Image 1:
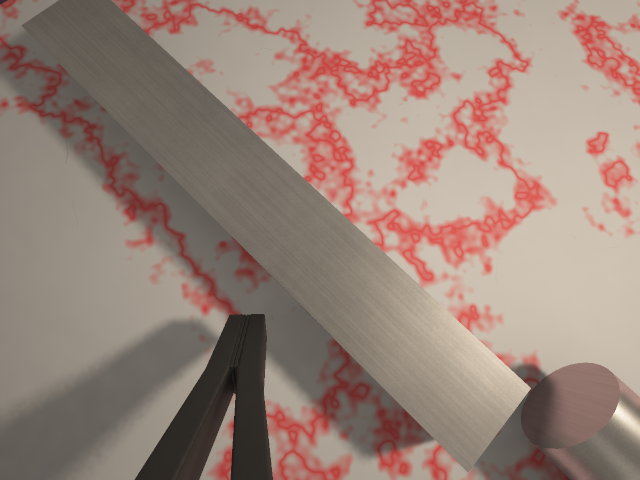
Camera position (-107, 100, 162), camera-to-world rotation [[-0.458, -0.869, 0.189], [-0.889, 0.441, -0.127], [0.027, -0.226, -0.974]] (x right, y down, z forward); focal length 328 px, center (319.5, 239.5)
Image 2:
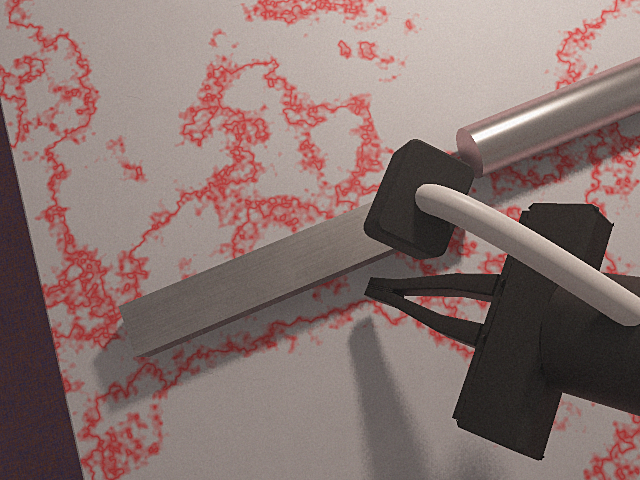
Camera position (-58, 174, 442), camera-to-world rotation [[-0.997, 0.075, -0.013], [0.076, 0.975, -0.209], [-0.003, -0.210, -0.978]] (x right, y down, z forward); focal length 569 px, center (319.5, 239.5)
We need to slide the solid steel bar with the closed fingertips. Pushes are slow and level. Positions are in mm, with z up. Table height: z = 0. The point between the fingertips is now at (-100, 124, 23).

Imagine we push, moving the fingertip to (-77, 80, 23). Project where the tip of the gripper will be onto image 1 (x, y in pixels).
(319, 231)

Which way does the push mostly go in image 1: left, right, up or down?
up

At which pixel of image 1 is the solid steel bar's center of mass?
(254, 199)

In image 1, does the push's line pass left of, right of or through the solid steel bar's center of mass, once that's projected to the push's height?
Right of it

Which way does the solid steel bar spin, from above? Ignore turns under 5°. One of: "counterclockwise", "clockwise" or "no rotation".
counterclockwise

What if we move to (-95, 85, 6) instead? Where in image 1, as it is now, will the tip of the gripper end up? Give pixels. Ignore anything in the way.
(327, 277)

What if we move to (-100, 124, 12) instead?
(253, 326)

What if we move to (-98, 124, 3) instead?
(254, 321)
